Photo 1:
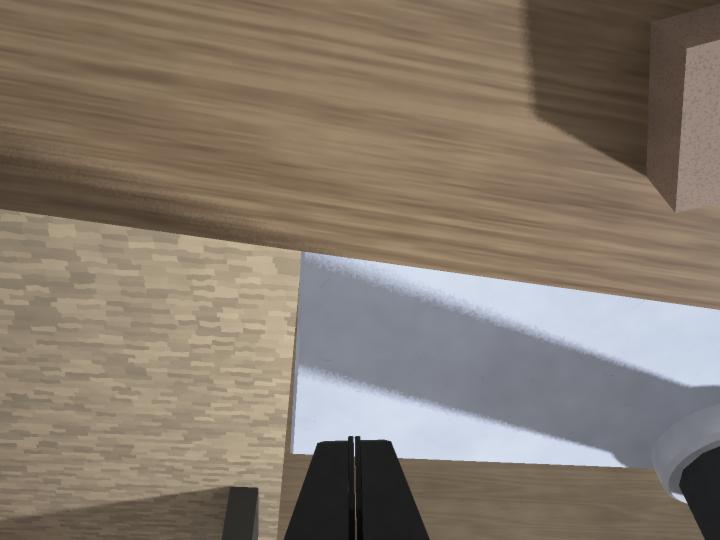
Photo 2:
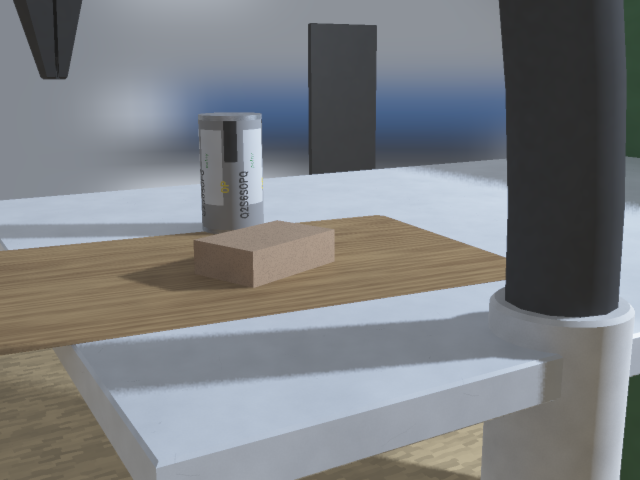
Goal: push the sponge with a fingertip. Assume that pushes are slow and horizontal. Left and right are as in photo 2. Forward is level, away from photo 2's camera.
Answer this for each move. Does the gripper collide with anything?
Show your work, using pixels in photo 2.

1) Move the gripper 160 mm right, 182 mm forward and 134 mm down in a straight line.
Path of the gripper's tip: (54, 79) to (301, 220)
Height above the table: 161 mm to 27 mm
After 208 mm, the body of the gripper hits the can at (219, 116).
Answer: Yes.
